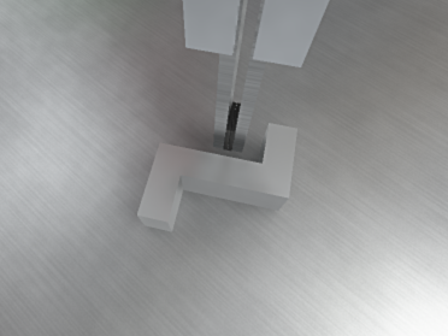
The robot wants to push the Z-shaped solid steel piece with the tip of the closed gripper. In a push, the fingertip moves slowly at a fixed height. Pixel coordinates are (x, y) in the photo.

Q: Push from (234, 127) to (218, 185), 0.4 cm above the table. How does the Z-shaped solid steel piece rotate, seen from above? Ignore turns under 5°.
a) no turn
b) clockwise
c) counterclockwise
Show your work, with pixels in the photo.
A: In the photo, it goes mostly down.
The center of mass is at (220, 177). Projected to the push's height, it's at (219, 182).
The push's line passes through the center of mass.
Pushing down, through the center of mass, slides it with almost no turn.
Answer: a
